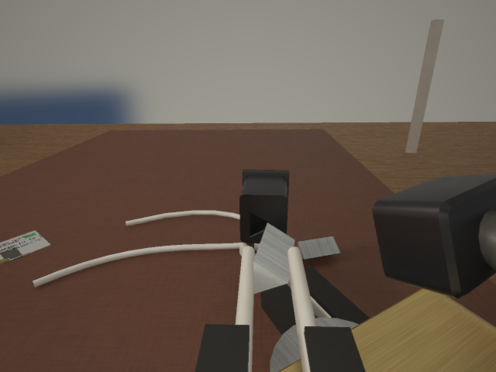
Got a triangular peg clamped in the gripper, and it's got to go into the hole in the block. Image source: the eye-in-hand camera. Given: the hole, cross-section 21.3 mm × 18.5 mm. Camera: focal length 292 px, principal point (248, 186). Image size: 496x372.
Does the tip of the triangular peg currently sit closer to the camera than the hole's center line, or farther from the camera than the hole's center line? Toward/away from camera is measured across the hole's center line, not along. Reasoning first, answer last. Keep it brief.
Leading end at (276, 237), hole at (257, 225)
Gap along the axis ≈ 40.1 mm
Pushed straight in, it lands at (276, 209)
Its miss has a component of 16.7 px closer to the camera
Scale that way ≈ 1.15 px/mm
Offset = 16.7 / 1.15 = 14.5 mm
Final answer: Closer
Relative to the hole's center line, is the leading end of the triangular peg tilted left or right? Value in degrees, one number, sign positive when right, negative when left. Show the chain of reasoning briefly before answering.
Leading end at (276, 237)
30 mm back along its center line: (268, 266)
If it were straight, that would be at (276, 267)
The difference has a component of 7.7 px left
At about 1.85 px/mm, that's 7.7 / 1.85 = 4.2 mm
Its rear end leans asin(4.2 / 30) = 8° that way, so its leading end points right
Final answer: 8
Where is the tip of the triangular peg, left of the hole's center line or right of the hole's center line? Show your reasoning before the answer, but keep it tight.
Leading end at (276, 237), hole at (257, 225)
Gap along the axis ≈ 40.1 mm
Pushed straight in, it lands at (276, 209)
Its miss has a component of 17.3 px right
Scale that way ≈ 1.29 px/mm
Offset = 17.3 / 1.29 = 13.4 mm
Final answer: Right
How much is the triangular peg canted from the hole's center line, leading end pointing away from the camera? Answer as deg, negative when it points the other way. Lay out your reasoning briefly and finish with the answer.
Leading end at (276, 237)
30 mm back along its center line: (268, 266)
If it were straight, that would be at (276, 267)
The difference has a component of 0.3 px closer to the camera
At about 1.52 px/mm, that's 0.3 / 1.52 = 0.2 mm
Its rear end leans asin(0.2 / 30) = 0° that way
Final answer: 0
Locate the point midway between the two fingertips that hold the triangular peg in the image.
(270, 255)
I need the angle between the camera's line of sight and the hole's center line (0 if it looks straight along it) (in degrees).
30
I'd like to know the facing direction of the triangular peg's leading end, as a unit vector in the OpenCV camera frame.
[0.23, -0.35, 0.91]
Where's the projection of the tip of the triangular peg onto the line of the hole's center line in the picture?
(254, 255)
